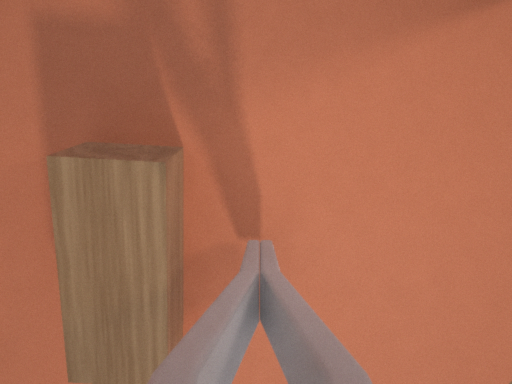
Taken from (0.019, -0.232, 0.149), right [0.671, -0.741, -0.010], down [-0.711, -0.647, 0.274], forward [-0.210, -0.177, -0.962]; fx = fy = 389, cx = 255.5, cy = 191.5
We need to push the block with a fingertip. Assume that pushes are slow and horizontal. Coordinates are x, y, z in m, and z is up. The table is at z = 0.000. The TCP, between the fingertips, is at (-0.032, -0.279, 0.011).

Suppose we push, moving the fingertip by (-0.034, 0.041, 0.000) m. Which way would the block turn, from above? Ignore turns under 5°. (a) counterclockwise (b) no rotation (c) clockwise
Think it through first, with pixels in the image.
The push goes from (259, 264) to (124, 257).
In the image, it goes mostly left.
The center of mass is at (126, 262). Projected to the push's height, it's at (130, 258).
The push's line passes through the center of mass.
Pushing left, through the center of mass, slides it with almost no turn.
Answer: b

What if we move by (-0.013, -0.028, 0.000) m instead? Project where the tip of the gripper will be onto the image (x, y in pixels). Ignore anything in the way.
(288, 326)

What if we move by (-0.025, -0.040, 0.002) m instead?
(290, 366)
